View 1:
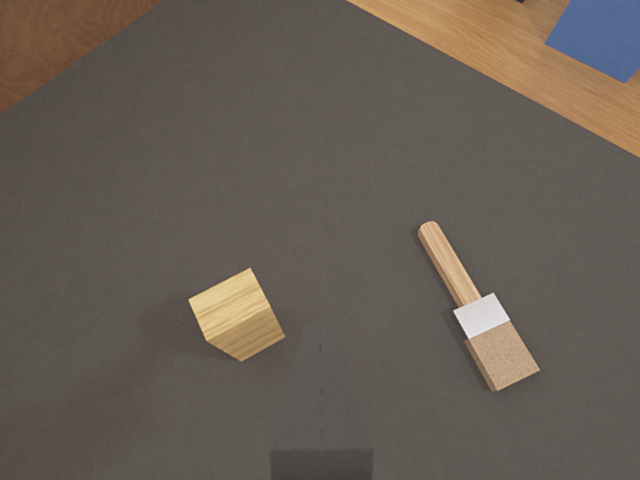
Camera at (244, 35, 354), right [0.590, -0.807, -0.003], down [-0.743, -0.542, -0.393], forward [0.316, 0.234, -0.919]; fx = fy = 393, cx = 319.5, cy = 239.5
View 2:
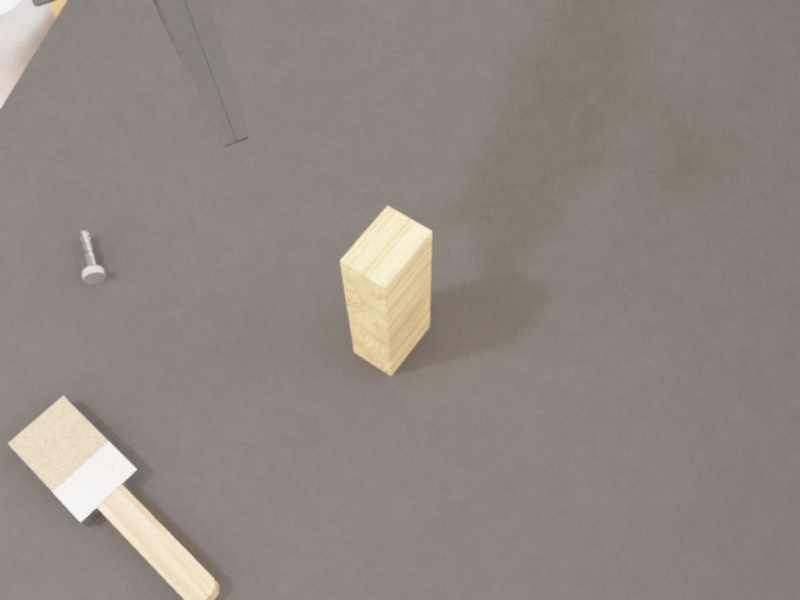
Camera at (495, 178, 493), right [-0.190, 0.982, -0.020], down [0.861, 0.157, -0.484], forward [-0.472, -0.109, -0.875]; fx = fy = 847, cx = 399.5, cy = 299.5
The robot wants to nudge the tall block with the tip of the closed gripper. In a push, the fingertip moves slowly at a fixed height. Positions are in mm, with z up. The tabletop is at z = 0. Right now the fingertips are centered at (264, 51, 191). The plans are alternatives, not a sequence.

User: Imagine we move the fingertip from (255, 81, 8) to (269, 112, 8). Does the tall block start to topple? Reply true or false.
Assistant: false

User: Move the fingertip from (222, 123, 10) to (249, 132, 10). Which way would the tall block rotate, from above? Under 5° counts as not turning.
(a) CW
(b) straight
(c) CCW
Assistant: a

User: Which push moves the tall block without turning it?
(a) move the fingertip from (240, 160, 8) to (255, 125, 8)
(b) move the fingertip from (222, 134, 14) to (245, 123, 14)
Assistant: (b)
